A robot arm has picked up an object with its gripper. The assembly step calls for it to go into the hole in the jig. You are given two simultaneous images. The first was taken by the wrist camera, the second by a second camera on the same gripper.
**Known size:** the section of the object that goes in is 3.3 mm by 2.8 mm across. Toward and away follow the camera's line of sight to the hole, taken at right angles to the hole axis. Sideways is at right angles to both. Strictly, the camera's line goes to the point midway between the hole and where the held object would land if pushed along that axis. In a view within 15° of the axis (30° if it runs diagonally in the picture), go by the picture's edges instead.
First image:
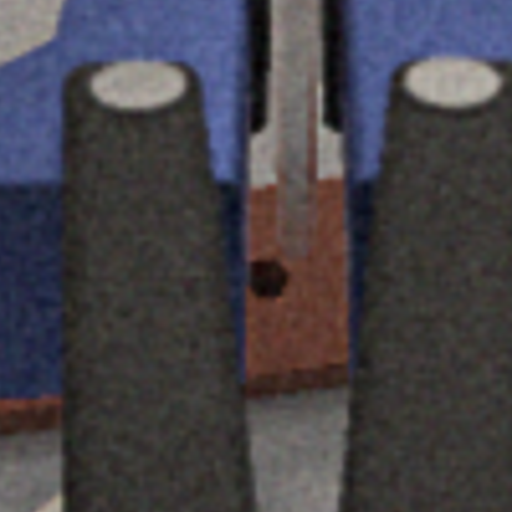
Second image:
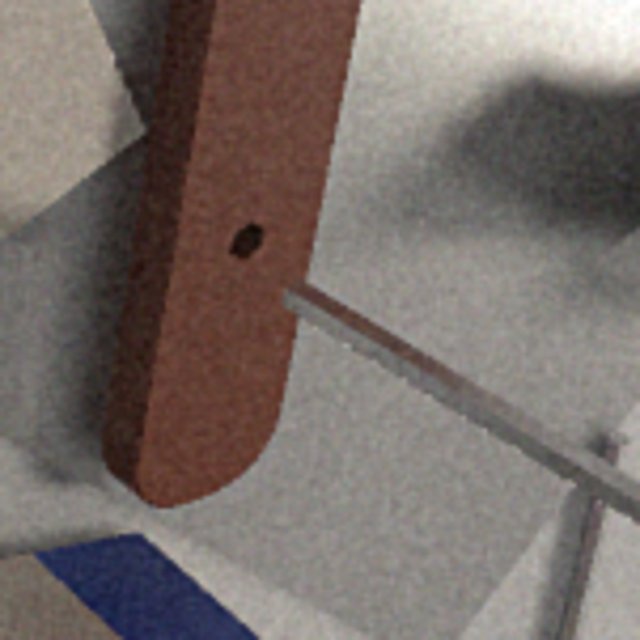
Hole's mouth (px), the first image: [266, 279]
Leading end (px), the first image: [296, 242]
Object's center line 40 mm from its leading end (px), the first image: [295, 45]
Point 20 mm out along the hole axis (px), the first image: [291, 186]
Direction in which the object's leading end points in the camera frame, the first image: [-0.02, 0.53, 0.85]
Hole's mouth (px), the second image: [247, 242]
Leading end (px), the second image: [294, 294]
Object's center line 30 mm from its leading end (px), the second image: [529, 436]
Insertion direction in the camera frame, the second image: [-0.76, -0.43, 0.49]
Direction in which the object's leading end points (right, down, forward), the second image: [-0.77, -0.33, 0.54]
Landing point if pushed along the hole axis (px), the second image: [247, 259]
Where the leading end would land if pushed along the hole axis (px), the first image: [288, 271]
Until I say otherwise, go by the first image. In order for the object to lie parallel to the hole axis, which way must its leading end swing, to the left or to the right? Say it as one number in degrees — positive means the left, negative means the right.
5
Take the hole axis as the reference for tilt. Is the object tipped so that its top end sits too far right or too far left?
left
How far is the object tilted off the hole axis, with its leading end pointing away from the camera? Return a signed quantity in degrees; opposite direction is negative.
4
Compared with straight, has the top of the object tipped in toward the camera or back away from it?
It has tipped 4 degrees in toward the camera.
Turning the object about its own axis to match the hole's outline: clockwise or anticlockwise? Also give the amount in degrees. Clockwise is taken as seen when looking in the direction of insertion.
Unclear from this view: probably between 9° clockwise and 25° anticlockwise. A closer look or another angle would help.
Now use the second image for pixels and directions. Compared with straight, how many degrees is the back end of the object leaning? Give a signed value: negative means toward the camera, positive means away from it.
-5°
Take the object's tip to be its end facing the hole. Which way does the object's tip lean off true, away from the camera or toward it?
Away
